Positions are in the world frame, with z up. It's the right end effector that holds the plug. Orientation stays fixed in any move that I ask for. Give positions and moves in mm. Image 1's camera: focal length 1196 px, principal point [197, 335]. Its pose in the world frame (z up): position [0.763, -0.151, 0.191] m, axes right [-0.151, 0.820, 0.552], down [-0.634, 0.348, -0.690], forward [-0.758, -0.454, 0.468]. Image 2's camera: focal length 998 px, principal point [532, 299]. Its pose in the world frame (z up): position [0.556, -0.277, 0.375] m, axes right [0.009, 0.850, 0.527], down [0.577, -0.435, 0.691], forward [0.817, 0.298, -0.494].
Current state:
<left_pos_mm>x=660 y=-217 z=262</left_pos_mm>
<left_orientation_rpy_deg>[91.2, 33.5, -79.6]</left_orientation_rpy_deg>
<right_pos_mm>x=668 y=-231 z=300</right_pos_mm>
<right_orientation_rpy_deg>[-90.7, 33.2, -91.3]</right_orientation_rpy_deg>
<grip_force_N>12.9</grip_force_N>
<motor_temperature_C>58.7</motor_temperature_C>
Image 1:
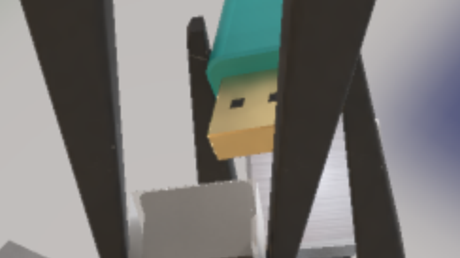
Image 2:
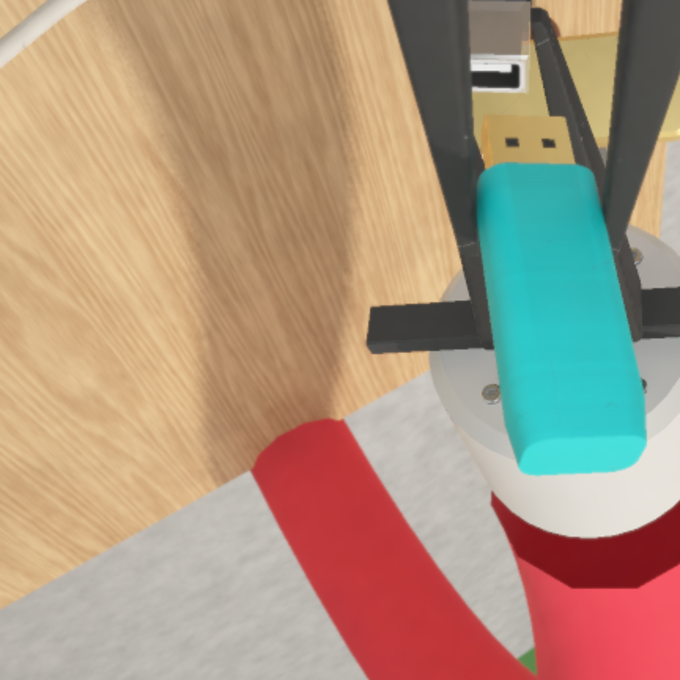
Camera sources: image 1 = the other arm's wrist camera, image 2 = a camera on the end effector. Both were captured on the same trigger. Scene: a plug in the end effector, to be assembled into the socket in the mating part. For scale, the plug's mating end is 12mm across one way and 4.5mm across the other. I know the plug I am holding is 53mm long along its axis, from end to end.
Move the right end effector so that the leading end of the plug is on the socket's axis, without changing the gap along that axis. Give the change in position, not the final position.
x=2 y=-6 z=-4
